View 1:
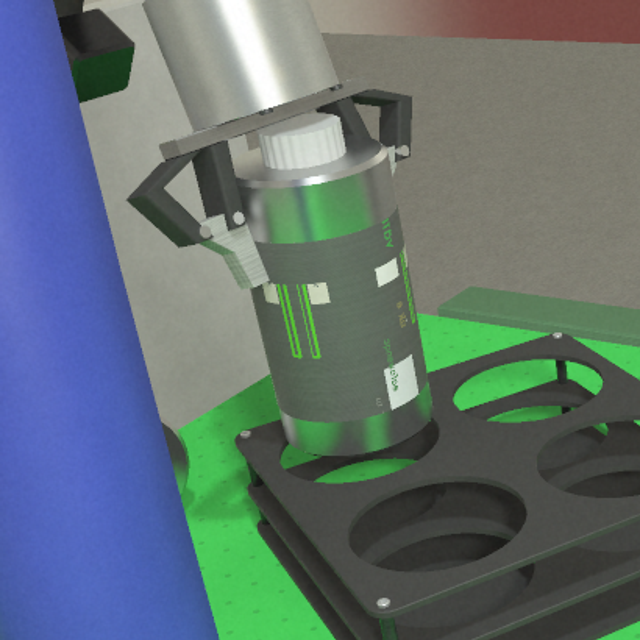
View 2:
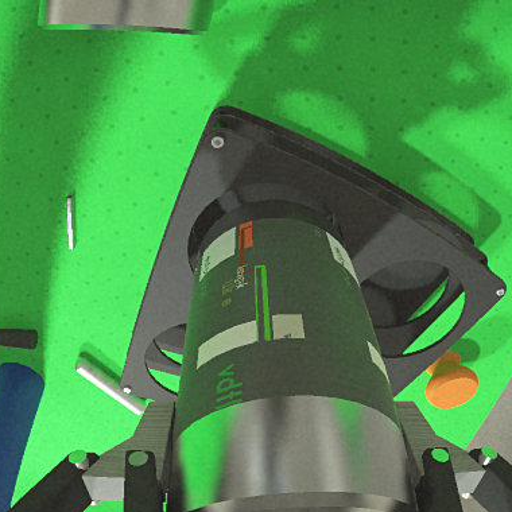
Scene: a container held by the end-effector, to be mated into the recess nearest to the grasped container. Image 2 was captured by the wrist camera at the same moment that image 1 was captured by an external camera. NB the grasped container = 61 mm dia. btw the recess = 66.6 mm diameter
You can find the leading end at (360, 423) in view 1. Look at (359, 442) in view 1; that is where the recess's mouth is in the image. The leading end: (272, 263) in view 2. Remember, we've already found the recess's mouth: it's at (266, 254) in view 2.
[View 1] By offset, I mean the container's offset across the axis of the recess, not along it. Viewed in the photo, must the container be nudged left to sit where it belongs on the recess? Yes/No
Yes
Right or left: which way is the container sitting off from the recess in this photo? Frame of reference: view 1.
right
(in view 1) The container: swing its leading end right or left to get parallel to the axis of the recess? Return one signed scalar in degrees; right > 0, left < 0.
0
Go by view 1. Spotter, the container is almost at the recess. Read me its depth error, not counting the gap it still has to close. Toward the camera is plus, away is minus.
-1.5 mm
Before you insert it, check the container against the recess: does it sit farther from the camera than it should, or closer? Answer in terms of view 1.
Farther
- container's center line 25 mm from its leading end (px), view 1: (349, 369)
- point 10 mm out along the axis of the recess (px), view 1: (355, 421)
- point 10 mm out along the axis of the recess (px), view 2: (267, 267)
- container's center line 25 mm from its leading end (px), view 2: (276, 302)
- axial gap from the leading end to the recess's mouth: 7.5 mm
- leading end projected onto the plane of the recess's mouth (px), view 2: (271, 254)
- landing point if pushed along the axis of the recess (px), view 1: (363, 439)
